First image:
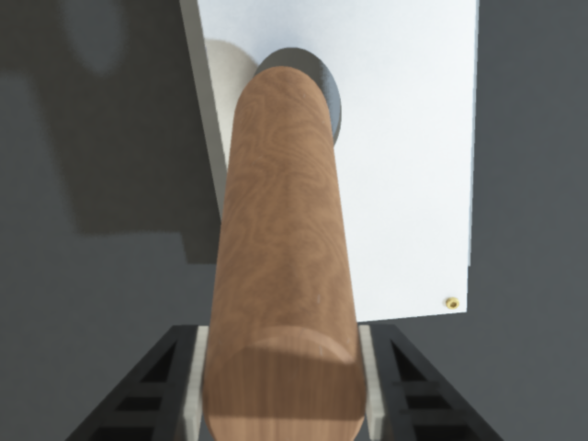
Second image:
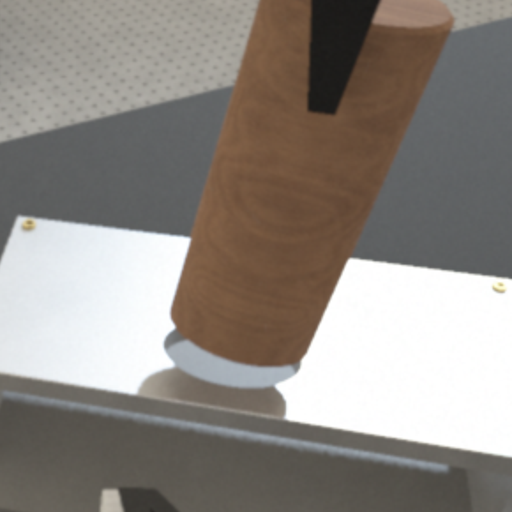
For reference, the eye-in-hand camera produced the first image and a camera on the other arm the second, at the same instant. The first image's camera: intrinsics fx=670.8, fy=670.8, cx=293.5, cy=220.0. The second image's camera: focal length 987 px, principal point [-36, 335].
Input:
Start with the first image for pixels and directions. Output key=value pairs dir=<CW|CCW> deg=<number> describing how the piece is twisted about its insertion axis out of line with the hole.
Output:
dir=CW deg=6

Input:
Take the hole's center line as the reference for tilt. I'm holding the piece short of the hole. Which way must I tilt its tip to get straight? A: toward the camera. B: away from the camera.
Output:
B

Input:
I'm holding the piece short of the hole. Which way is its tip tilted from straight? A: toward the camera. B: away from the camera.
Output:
A

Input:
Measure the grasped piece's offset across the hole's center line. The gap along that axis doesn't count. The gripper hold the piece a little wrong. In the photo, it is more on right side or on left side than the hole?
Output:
Left side
